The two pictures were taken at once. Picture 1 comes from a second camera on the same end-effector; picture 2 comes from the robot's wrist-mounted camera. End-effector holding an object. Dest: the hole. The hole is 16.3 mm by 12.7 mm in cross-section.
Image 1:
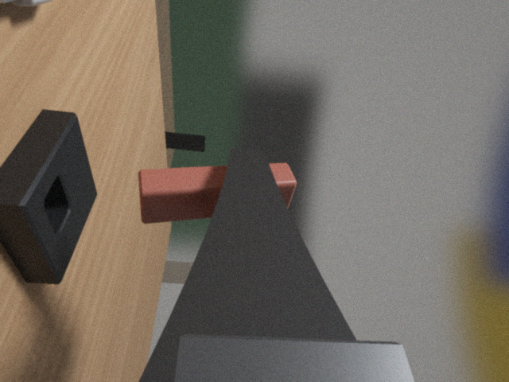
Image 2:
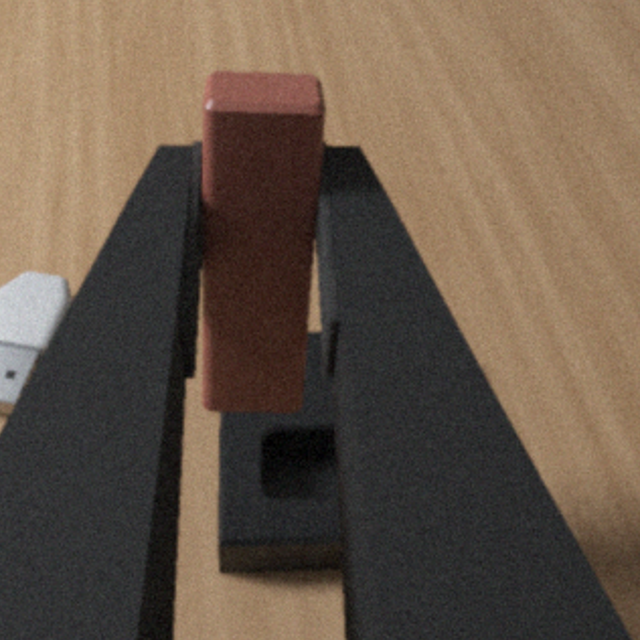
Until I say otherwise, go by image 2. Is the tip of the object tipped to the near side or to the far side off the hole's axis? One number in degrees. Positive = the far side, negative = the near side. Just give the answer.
-15
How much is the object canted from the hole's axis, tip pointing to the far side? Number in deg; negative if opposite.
-15
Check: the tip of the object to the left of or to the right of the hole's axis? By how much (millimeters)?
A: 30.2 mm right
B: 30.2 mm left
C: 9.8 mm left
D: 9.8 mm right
C
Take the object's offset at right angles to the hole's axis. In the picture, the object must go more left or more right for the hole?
More right
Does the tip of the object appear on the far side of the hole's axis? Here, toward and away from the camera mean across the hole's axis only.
No
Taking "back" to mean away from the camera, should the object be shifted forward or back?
back
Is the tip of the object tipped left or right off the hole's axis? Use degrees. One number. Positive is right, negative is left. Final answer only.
-1
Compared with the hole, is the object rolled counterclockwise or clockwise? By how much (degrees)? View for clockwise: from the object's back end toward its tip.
1° clockwise
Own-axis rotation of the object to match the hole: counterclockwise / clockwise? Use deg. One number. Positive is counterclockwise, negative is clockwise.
1
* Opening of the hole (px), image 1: (58, 205)
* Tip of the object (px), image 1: (139, 197)
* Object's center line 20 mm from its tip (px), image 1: (206, 192)
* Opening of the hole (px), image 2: (311, 461)
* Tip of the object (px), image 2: (252, 390)
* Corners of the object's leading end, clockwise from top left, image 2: (210, 368), (294, 370), (296, 413), (207, 411)
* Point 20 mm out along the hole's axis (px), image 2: (317, 396)
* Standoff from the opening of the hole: 26.2 mm
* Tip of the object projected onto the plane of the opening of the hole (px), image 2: (253, 476)
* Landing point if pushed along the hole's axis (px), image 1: (46, 189)
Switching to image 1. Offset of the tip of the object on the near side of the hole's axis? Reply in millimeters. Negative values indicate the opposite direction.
9.3
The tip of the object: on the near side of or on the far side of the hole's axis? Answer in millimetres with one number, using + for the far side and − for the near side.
-9.3
